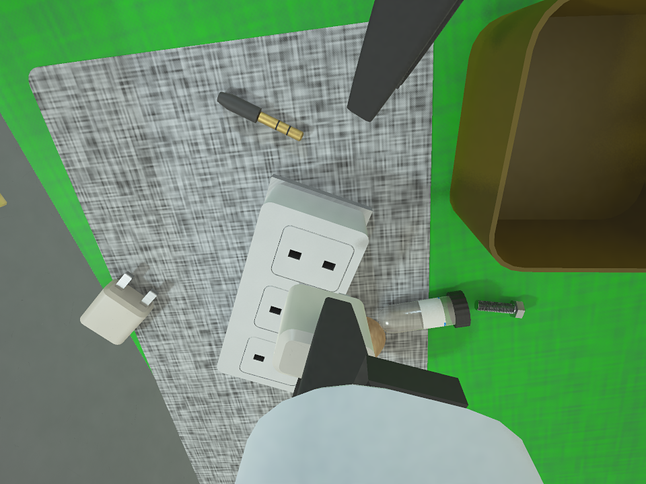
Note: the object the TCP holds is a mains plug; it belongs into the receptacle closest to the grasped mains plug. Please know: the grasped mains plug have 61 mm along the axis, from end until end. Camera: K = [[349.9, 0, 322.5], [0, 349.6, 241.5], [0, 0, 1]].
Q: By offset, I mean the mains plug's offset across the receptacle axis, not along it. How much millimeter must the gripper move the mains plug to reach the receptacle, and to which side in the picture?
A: 9 mm to the left
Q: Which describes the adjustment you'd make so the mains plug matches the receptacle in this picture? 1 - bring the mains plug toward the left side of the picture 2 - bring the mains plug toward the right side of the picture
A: 1
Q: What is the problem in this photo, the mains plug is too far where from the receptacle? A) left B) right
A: B
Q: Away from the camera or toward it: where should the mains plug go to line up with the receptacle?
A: Toward it
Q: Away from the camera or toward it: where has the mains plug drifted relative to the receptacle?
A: Away from it
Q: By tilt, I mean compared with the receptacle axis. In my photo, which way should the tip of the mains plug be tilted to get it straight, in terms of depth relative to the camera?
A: Toward the camera
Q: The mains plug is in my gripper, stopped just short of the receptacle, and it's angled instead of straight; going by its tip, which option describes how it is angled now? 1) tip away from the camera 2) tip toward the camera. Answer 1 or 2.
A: 1
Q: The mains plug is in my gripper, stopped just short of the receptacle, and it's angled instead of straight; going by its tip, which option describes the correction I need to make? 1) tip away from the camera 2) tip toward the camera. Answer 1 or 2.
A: 2
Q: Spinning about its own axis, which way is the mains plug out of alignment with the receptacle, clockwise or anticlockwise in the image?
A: It's out anticlockwise.
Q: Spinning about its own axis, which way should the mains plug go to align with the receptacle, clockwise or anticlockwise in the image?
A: It should go clockwise.
